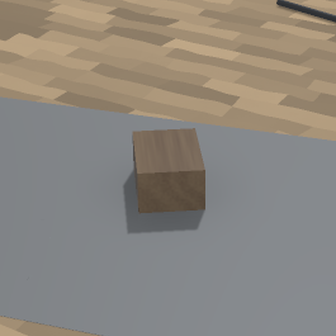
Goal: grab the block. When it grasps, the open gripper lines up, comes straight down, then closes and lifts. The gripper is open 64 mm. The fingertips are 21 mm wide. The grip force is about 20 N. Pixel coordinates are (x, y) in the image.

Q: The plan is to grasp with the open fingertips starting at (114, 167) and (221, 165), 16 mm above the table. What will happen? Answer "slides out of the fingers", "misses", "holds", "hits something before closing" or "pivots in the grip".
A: holds
